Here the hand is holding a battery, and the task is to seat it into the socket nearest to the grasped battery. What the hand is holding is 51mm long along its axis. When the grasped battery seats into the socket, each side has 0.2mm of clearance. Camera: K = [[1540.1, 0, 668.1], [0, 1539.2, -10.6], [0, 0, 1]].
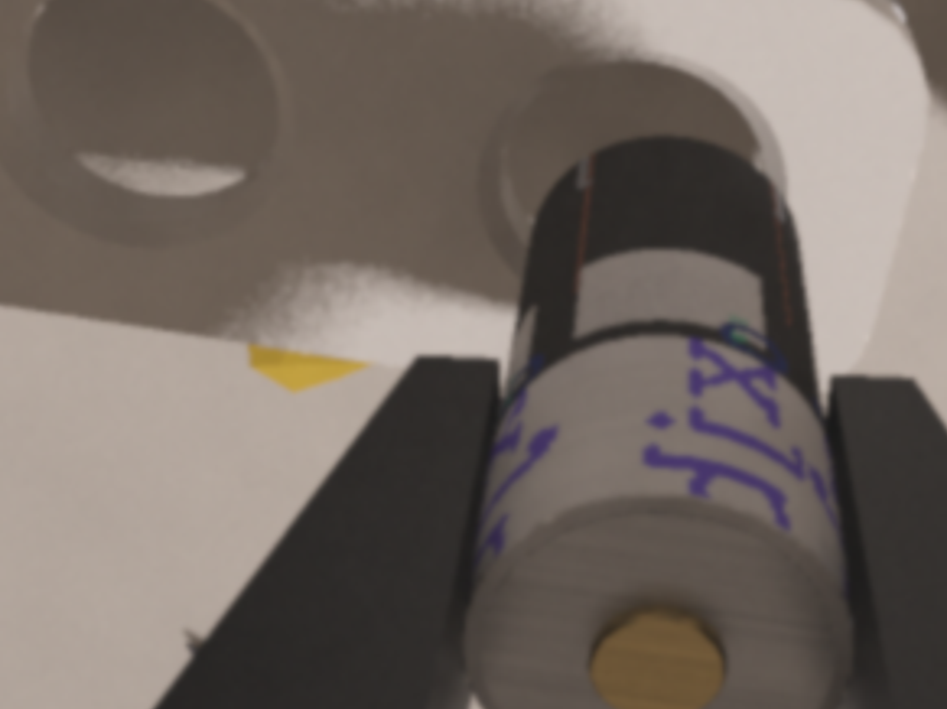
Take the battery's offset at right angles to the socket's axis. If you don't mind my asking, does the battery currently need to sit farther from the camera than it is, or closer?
closer
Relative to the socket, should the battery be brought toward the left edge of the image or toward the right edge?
It should be brought toward the left edge.
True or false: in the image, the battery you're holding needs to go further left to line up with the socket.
True
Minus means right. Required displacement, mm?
3.4 mm
